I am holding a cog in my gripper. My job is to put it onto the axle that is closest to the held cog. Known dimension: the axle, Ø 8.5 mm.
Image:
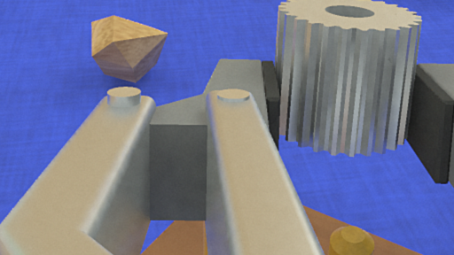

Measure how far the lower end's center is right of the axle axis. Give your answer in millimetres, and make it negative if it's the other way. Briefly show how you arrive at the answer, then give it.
Lower end at (338, 125), axle at (353, 234)
Gap along the axis ≈ 19.3 mm
Pushed straight on, it lands at (329, 205)
Its miss has a component of 26.4 px left
Scale that way ≈ 5.15 px/mm
Offset = 26.4 / 5.15 = 5.1 mm
Final answer: -5.1
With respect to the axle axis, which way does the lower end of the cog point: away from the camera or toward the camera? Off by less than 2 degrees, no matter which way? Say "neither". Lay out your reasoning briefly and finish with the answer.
Lower end at (338, 125)
20 mm back along its center line: (348, 23)
If it were straight, that would be at (348, 31)
The difference has a component of 9.3 px away from the camera
At about 2.42 px/mm, that's 9.3 / 2.42 = 3.8 mm
Its upper end leans asin(3.8 / 20) = 11° that way, so its lower end points toward the camera
Final answer: toward
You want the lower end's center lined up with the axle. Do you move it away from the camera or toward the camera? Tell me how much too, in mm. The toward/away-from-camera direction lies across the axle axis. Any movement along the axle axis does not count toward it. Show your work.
Lower end at (338, 125), axle at (353, 234)
Gap along the axis ≈ 19.3 mm
Pushed straight on, it lands at (329, 205)
Its miss has a component of 24.9 px away from the camera
Scale that way ≈ 3.54 px/mm
Offset = 24.9 / 3.54 = 7.0 mm
Final answer: toward, 7.0 mm
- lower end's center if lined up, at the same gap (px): (363, 151)
